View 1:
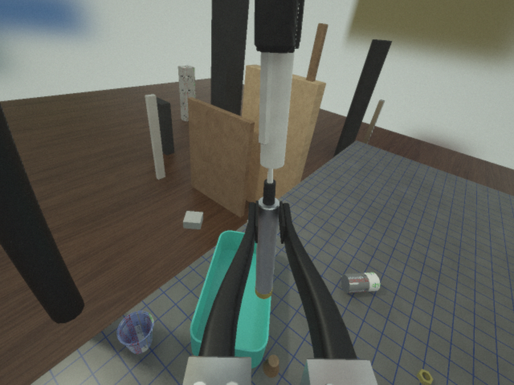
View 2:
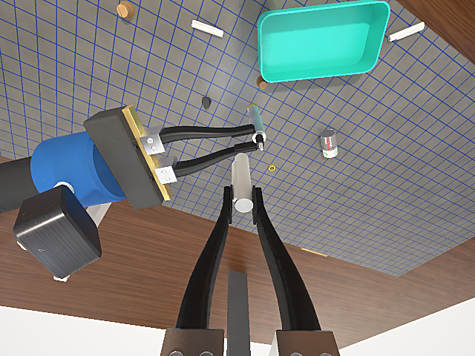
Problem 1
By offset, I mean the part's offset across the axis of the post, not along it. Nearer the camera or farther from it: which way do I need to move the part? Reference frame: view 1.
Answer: Farther from it.

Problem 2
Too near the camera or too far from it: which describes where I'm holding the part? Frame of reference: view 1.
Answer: Too near the camera.

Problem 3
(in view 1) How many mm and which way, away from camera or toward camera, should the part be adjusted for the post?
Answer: 16.6 mm away from the camera.
